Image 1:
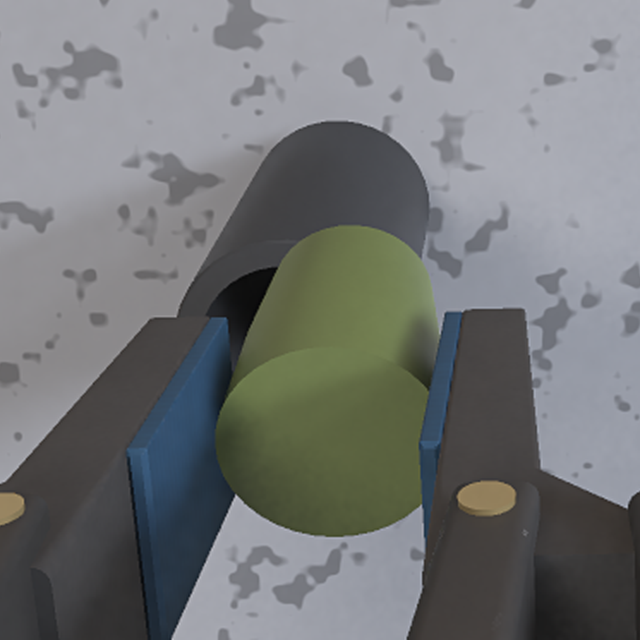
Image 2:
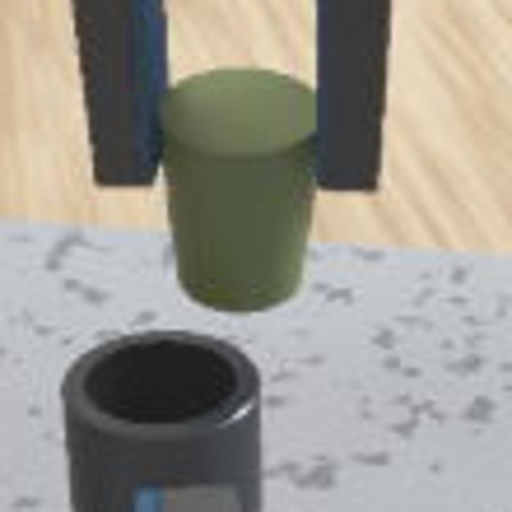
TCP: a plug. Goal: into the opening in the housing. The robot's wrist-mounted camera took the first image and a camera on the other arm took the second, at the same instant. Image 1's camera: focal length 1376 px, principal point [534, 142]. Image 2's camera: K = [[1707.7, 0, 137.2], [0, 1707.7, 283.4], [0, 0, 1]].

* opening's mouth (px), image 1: [288, 347]
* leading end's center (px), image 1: [353, 295]
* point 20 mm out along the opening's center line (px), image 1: [261, 417]
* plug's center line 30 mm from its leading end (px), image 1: [333, 437]
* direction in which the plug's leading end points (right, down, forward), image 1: [-0.05, -0.41, 0.91]
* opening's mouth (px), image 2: [160, 381]
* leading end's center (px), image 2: [239, 274]
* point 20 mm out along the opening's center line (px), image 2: [155, 272]
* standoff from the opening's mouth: 12.7 mm
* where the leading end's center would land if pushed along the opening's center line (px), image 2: [241, 341]
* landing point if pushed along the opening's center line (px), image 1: [364, 258]

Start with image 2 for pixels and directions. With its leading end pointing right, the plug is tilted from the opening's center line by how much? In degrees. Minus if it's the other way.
-1.1

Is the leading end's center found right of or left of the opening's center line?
right

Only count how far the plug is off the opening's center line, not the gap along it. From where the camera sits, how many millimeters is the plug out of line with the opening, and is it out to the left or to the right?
13.4 mm, to the right

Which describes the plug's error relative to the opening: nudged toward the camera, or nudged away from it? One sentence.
It's nudged away from the camera.

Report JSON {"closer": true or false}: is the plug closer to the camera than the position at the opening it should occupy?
{"closer": false}

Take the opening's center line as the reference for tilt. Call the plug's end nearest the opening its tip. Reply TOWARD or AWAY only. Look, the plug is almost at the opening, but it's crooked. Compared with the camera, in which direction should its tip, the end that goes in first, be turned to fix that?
TOWARD
